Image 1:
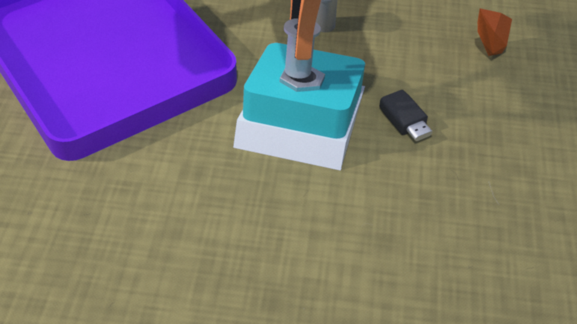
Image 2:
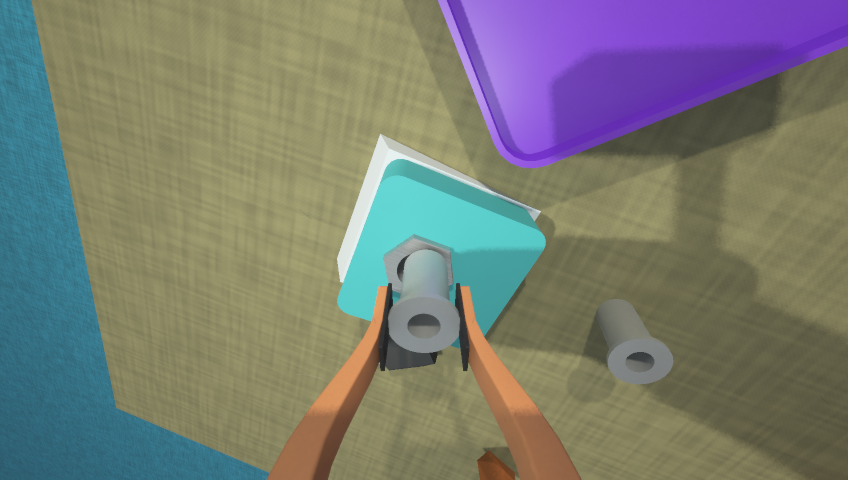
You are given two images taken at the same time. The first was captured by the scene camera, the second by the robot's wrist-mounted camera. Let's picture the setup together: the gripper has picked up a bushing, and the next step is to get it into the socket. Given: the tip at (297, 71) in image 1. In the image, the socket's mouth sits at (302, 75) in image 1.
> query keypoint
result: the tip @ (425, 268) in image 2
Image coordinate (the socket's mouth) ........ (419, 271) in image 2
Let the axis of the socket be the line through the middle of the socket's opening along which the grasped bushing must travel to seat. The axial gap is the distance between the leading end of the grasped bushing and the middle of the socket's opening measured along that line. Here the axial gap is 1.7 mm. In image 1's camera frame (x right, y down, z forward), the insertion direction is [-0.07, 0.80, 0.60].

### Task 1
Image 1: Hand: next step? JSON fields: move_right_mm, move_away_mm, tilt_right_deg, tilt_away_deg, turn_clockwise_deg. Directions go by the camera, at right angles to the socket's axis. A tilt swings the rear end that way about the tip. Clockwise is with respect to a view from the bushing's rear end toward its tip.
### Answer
{"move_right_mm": 3.3, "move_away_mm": -2.0, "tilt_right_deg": 0, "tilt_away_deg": 1, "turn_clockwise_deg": 0}
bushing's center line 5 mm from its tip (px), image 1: (298, 64)
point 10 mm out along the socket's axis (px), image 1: (304, 61)
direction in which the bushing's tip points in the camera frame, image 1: [-0.08, 0.78, 0.62]
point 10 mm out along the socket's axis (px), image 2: (418, 287)
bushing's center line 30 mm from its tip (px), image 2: (424, 322)
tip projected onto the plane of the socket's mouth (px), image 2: (425, 265)
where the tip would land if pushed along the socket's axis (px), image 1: (297, 73)
